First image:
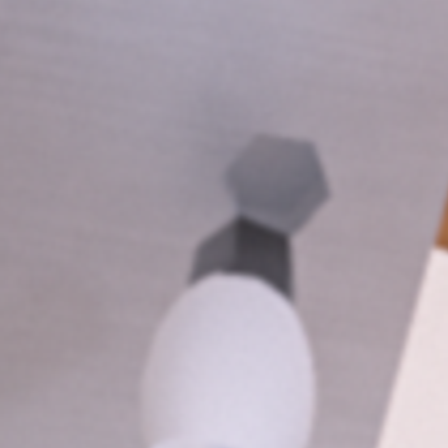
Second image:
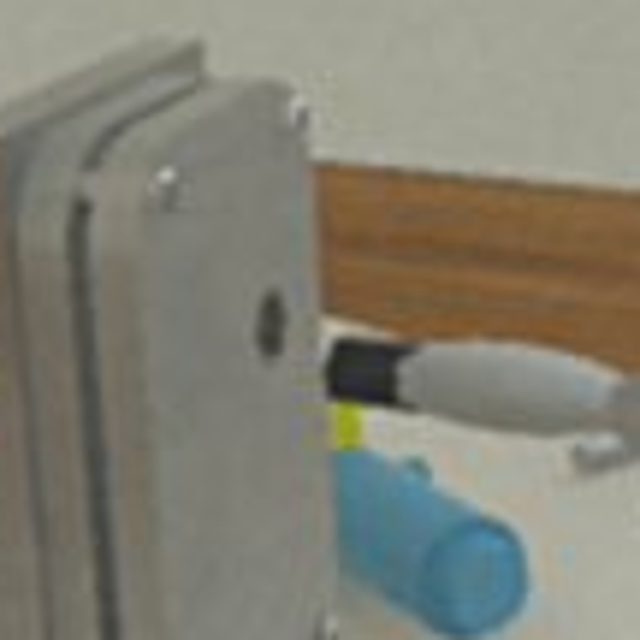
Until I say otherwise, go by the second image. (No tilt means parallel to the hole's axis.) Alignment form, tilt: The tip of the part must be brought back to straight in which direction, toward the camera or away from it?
The tip must be brought back 4° toward the camera.
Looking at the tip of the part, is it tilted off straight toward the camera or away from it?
Away
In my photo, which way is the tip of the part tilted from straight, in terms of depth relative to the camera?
Away from the camera
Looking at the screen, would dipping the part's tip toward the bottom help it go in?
Yes
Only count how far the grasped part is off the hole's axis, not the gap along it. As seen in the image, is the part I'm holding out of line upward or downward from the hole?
downward
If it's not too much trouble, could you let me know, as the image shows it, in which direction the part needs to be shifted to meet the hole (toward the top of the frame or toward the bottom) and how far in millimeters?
Toward the top of the frame, 3.9 mm
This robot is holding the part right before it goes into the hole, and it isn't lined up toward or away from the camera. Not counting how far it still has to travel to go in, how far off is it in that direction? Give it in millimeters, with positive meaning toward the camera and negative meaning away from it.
+0.8 mm
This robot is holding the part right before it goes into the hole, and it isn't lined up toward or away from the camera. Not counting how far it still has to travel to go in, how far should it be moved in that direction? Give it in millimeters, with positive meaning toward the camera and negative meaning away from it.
-0.8 mm
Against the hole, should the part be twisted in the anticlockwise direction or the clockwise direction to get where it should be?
anticlockwise
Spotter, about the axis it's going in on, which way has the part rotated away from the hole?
Clockwise
